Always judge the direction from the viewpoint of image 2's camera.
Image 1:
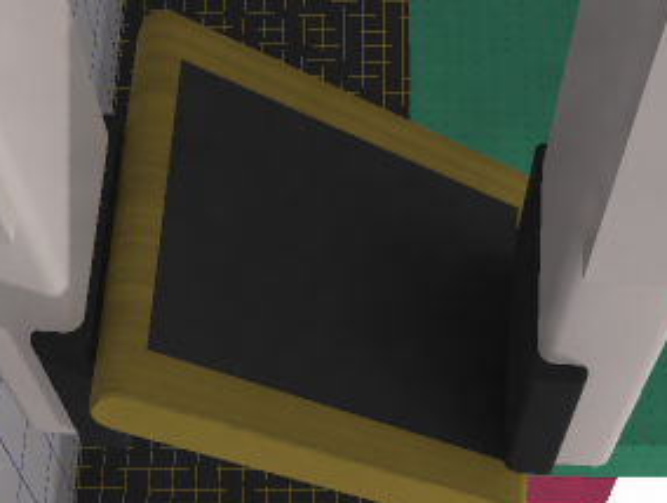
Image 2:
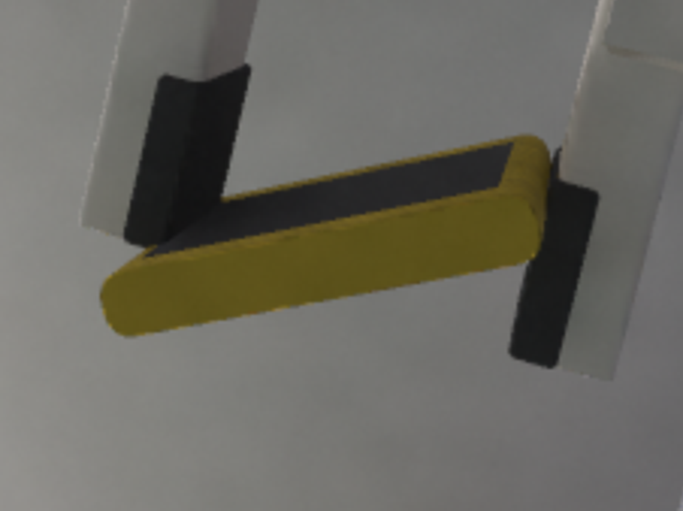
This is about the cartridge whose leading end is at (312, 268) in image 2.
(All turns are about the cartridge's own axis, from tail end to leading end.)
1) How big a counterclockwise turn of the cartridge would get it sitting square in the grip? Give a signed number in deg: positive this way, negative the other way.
-27

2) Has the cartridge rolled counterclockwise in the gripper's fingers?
Yes
